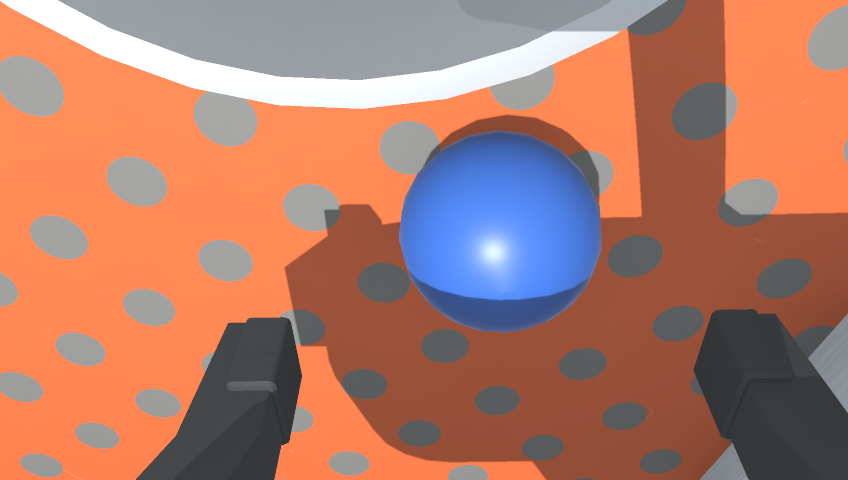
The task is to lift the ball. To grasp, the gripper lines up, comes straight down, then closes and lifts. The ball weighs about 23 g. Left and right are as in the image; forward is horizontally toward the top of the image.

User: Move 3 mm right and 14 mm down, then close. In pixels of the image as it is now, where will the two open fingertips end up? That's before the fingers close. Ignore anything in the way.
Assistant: [326, 292] and [694, 285]

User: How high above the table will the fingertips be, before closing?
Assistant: 40 mm

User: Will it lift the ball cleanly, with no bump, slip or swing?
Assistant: No
